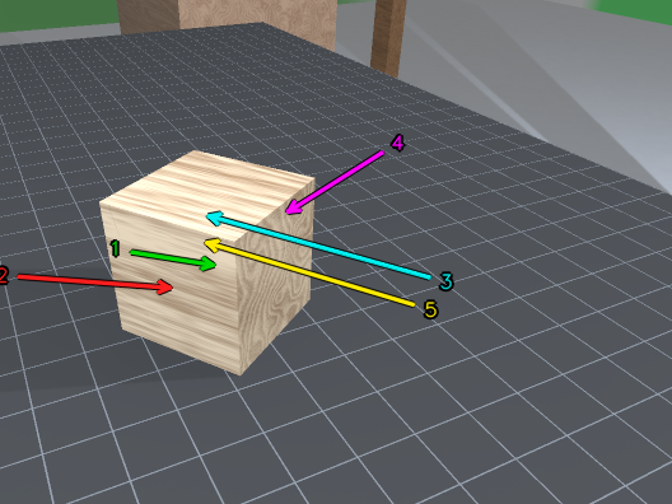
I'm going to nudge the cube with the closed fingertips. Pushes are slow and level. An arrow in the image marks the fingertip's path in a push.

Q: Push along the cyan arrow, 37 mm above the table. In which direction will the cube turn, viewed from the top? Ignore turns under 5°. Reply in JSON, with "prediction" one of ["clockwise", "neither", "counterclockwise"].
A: {"prediction": "neither"}
